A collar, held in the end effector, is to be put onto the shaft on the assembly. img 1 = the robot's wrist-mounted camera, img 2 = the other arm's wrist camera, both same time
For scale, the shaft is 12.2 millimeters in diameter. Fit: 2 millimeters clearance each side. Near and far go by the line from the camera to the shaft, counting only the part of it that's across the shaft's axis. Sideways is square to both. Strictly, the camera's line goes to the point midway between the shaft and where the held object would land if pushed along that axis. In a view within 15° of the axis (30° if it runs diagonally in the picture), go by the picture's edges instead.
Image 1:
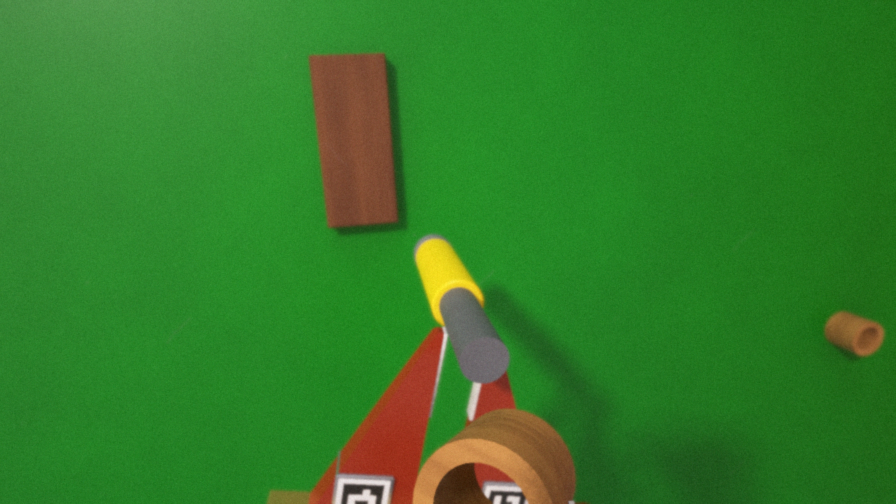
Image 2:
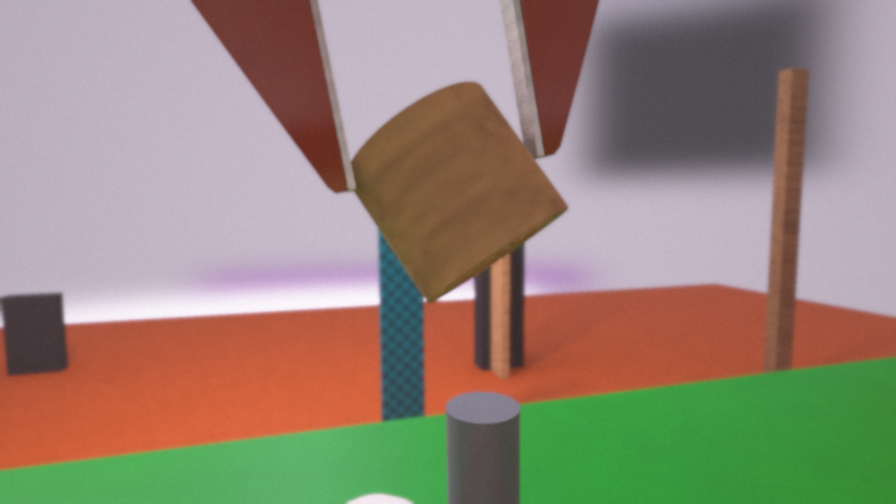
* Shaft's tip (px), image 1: (484, 360)
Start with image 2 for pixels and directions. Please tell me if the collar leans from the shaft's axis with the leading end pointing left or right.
Right
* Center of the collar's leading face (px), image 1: (514, 470)
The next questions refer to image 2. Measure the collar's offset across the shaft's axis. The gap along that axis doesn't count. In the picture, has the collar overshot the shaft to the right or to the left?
It has overshot to the right.
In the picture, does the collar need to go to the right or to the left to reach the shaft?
It needs to go to the left.
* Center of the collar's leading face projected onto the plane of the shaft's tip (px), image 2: (499, 435)
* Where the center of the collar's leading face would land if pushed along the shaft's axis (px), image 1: (484, 397)
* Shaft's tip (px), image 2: (482, 406)
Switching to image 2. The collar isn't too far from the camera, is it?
No, it isn't.
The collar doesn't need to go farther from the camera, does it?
Yes, it does.
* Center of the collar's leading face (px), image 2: (498, 257)
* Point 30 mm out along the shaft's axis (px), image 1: (521, 436)
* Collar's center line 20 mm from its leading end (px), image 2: (419, 142)
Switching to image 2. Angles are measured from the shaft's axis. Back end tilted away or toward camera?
away
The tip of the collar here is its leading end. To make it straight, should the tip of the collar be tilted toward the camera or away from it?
The tip should be tilted 11° away from the camera.
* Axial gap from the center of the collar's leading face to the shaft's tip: 26.2 mm
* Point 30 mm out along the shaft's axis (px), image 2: (480, 225)
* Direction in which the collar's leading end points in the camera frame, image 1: [0.37, 0.06, 0.93]
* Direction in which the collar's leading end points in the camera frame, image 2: [0.56, 0.82, -0.11]
